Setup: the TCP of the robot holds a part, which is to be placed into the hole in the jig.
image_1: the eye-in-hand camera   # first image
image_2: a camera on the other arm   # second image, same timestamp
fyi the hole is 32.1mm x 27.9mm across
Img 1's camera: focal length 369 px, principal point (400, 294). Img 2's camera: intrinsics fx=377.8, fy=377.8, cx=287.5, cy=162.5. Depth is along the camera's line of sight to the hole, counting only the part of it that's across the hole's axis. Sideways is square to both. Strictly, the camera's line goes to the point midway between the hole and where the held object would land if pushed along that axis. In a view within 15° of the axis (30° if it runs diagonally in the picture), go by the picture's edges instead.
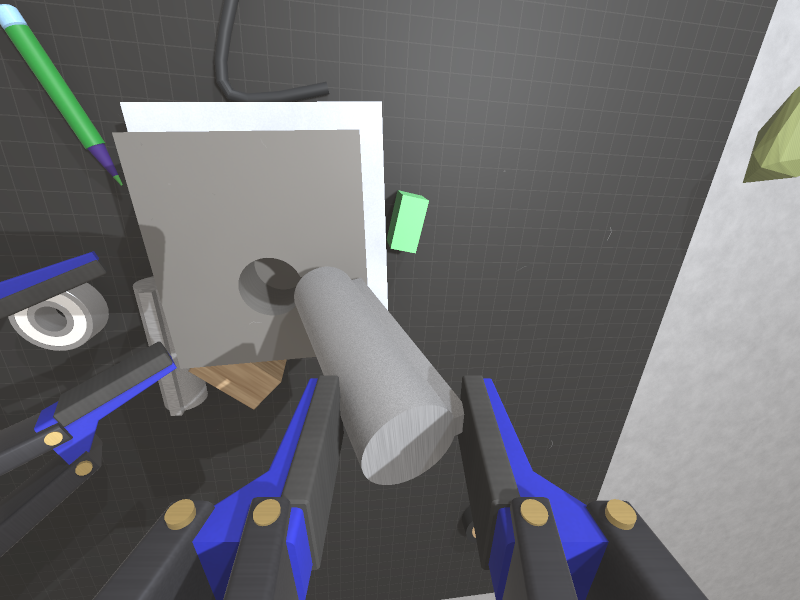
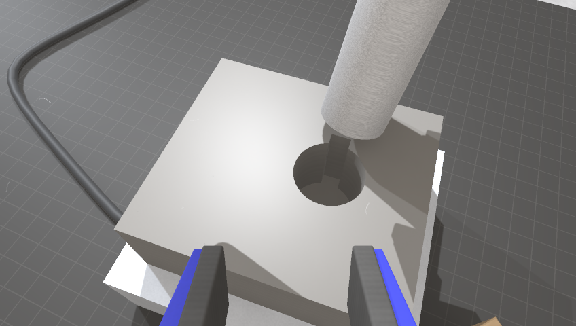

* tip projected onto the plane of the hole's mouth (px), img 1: (325, 288)
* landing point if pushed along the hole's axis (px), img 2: (350, 127)
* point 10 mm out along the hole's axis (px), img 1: (267, 296)
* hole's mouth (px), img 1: (271, 287)
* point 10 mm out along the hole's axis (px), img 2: (332, 158)

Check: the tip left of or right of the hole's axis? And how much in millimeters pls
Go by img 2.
3.8 mm right
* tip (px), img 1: (324, 294)
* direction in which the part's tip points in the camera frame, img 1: [-0.41, -0.44, 0.80]
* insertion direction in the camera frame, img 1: [-0.15, -0.38, 0.91]

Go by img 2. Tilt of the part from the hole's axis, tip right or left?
left

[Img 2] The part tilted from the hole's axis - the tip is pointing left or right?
left

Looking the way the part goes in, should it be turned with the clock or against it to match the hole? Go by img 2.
With it

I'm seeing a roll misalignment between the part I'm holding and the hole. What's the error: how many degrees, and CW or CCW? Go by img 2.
5.3° CCW
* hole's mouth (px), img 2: (329, 173)

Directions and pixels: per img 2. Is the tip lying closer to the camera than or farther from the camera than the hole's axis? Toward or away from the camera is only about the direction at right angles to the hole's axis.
farther
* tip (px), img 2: (353, 117)

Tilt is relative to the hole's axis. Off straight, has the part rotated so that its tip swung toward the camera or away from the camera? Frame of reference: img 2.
Toward the camera

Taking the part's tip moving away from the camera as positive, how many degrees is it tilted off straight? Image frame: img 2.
-15.7°
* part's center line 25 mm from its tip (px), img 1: (340, 322)
